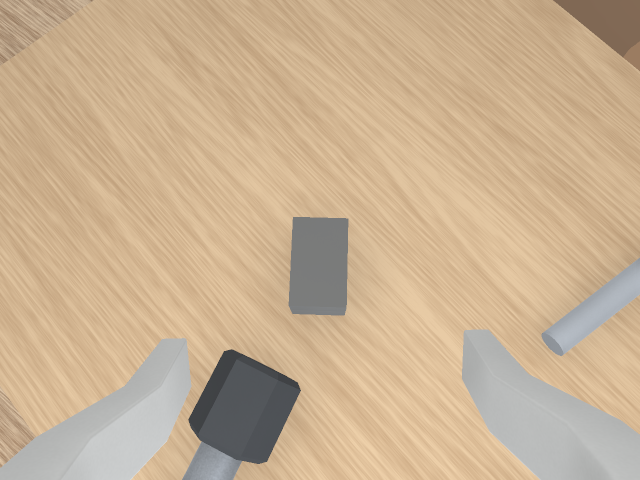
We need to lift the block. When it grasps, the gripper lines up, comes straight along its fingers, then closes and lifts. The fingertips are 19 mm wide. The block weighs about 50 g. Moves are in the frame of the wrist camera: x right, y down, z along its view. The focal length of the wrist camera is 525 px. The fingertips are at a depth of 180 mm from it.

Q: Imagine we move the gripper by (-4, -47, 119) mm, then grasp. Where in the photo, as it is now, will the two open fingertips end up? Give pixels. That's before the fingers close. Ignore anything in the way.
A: (234, 231) and (399, 226)

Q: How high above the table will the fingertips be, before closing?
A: 32 mm

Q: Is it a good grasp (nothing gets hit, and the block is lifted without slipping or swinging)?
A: Yes
